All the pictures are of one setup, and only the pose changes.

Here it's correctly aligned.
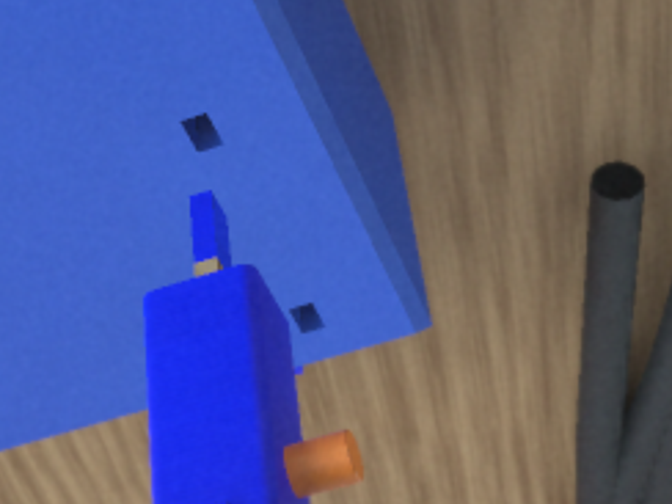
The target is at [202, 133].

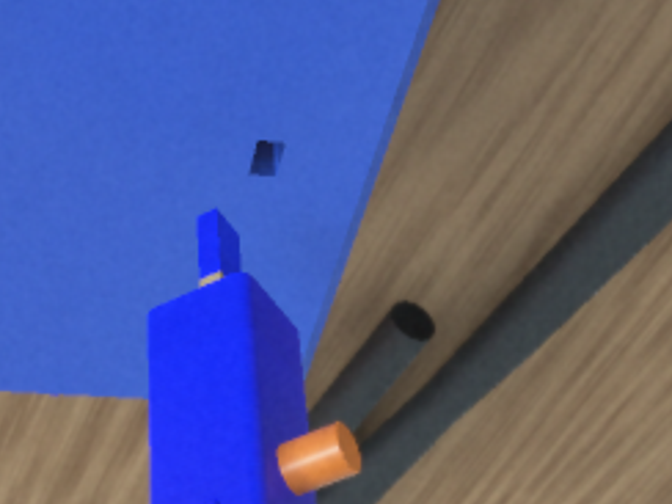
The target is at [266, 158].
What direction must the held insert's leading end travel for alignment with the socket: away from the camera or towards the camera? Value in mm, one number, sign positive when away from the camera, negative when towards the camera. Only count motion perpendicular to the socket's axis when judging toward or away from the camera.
-1.0
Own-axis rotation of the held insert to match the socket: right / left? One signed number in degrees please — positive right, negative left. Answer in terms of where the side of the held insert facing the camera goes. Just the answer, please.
40.5
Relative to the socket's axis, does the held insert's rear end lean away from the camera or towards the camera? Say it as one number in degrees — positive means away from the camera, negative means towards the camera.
-3.9
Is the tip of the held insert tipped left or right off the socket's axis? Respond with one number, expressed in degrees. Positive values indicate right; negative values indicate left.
1.0
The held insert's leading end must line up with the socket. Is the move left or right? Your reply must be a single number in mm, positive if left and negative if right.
-4.6
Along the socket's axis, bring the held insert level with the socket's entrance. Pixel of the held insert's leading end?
[213, 172]
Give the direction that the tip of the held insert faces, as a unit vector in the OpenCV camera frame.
[-0.05, -0.70, 0.71]

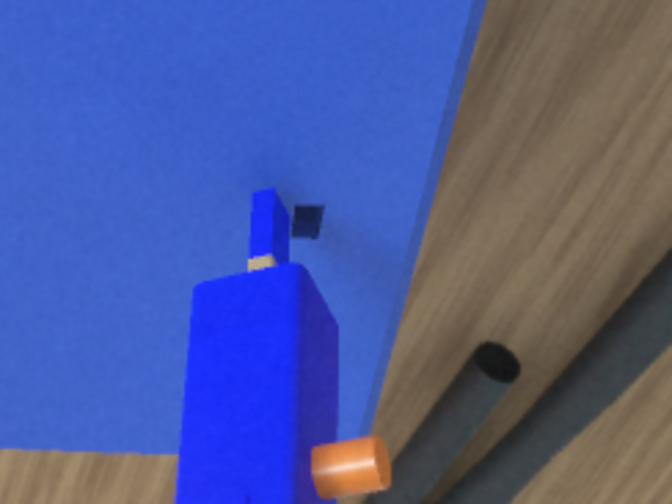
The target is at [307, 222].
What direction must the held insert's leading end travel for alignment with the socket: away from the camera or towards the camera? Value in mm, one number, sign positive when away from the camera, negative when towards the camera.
3.5
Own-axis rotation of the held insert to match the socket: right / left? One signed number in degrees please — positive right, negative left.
27.6
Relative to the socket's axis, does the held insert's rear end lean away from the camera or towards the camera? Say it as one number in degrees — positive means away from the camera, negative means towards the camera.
-0.6
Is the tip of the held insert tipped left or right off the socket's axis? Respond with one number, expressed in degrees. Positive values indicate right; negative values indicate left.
4.2
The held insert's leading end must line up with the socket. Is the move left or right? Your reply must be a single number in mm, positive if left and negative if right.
-2.8
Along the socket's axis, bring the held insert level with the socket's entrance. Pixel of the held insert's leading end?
[271, 195]
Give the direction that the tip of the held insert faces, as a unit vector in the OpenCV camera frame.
[0.05, -0.74, 0.67]

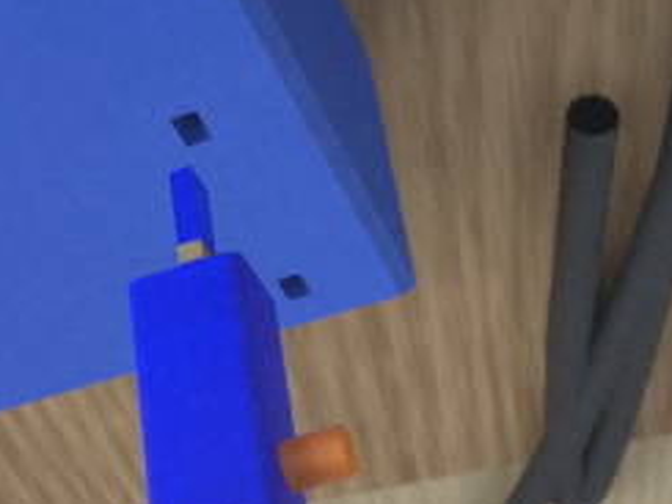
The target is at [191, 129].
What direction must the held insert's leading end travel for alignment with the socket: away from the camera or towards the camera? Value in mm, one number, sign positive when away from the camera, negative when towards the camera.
3.5
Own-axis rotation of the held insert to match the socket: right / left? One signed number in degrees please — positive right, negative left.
0.0
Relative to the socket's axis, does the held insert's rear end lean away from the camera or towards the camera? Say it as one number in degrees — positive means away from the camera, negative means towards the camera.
-1.0
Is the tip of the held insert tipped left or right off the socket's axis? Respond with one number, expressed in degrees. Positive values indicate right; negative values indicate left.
-0.1
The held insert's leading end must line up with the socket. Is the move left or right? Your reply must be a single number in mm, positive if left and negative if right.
-0.8
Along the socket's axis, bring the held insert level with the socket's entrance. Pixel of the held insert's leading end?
[178, 104]
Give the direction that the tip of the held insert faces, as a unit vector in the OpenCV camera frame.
[-0.12, -0.80, 0.58]

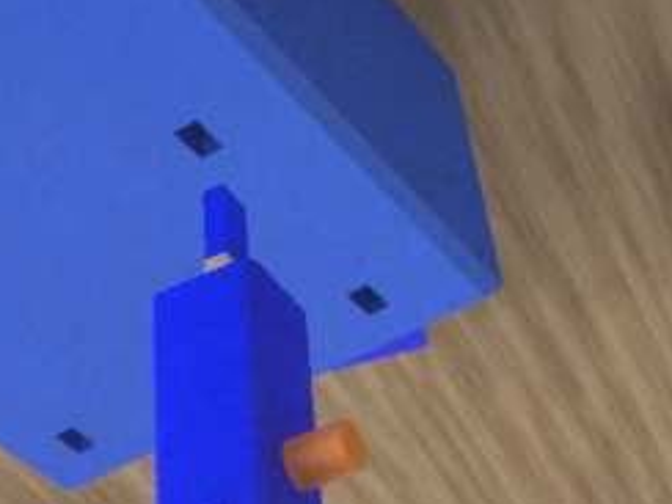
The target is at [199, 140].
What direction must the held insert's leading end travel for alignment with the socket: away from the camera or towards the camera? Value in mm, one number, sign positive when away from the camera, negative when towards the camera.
1.0
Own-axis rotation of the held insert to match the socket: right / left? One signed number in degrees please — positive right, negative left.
-3.8
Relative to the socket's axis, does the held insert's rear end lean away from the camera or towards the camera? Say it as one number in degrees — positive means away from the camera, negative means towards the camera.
0.9
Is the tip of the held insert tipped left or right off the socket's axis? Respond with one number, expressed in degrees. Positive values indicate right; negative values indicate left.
1.7
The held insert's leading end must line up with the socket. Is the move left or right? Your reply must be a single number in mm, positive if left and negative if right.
1.7
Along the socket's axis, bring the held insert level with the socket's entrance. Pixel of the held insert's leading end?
[218, 130]
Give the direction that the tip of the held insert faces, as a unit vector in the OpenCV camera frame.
[-0.04, -0.76, 0.65]

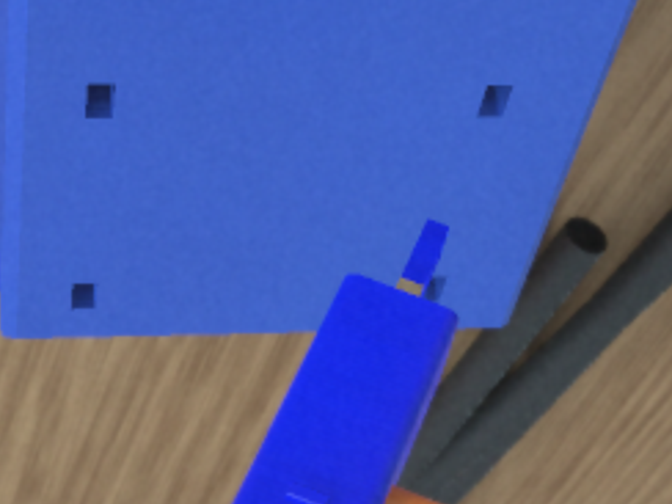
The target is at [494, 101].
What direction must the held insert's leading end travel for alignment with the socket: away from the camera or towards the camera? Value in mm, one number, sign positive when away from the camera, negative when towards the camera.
6.2
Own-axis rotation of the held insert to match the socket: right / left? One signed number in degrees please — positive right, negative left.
0.5
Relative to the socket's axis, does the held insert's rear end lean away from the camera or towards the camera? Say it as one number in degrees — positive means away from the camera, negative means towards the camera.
-15.4
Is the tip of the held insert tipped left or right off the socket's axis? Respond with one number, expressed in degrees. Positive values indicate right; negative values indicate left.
25.1
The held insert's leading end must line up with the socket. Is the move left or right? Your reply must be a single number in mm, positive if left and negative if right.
-7.8
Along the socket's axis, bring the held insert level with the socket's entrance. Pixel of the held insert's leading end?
[396, 79]
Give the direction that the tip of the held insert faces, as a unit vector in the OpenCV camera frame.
[0.37, -0.64, 0.67]

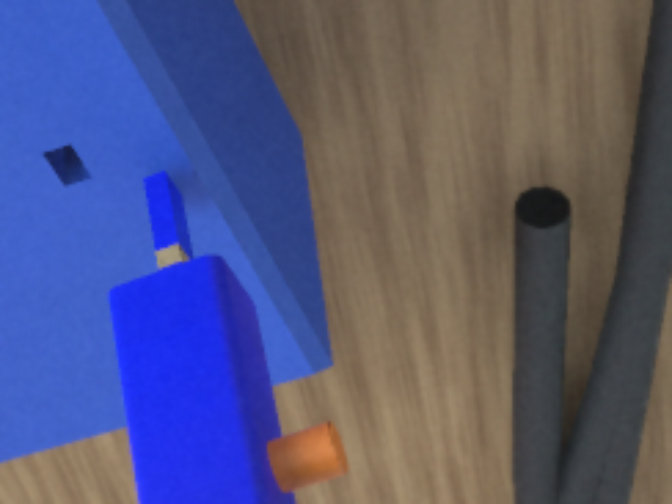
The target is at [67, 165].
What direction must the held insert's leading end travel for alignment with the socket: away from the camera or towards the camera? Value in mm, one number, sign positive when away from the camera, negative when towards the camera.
-2.2
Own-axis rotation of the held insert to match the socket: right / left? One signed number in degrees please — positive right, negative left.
0.0
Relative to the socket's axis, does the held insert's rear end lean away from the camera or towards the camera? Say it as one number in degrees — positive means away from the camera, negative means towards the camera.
5.2
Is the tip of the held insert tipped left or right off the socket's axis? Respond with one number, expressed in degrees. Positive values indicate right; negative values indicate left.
-5.5
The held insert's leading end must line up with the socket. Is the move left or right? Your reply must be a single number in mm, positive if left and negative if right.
7.4
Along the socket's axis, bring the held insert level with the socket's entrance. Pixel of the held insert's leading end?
[162, 182]
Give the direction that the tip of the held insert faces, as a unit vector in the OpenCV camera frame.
[-0.16, -0.80, 0.58]

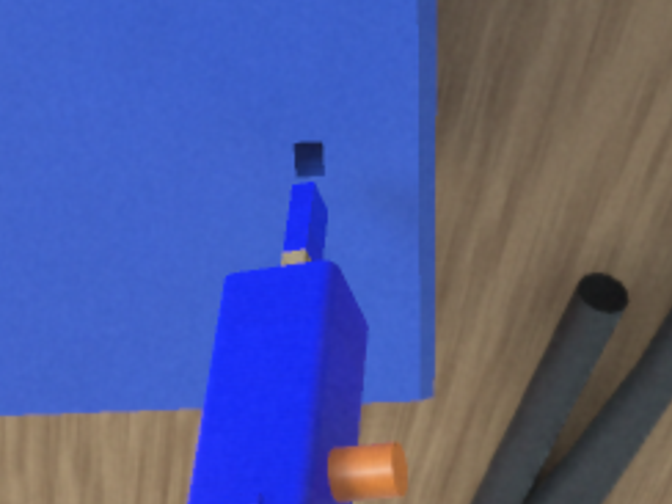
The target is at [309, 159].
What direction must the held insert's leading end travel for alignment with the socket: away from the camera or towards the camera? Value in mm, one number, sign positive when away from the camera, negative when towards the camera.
-0.2
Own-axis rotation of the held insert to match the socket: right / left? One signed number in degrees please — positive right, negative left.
15.8
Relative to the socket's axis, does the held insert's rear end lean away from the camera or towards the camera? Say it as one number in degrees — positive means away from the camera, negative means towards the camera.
0.2
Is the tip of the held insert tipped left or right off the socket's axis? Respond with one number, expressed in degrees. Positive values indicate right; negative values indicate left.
6.1
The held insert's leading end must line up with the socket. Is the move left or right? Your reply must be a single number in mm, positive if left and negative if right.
0.1
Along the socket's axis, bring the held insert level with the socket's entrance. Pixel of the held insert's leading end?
[309, 161]
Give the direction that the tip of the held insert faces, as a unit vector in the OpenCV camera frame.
[0.12, -0.75, 0.65]
